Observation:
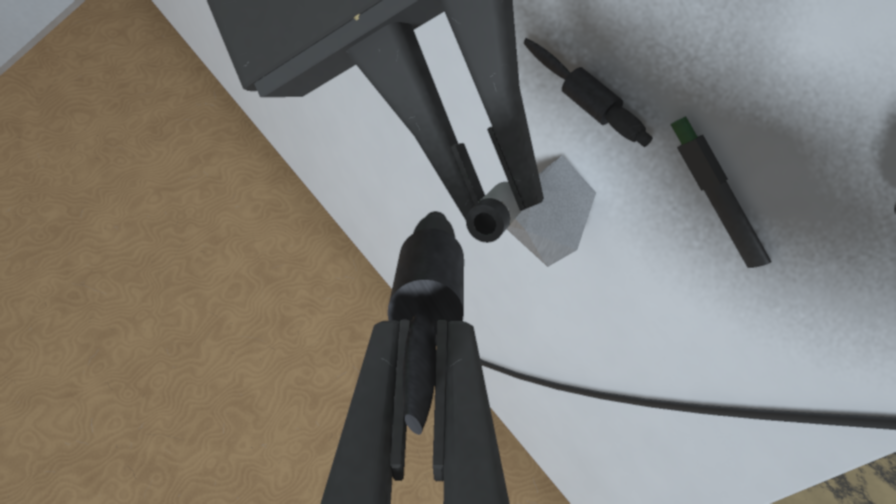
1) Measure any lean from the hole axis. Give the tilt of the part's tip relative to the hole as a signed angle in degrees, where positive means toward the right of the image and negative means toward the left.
-20°

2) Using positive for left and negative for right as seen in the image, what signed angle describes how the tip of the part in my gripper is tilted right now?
20°

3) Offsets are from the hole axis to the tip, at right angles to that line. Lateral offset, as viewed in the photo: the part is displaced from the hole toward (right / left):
Left

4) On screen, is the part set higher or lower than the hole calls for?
higher
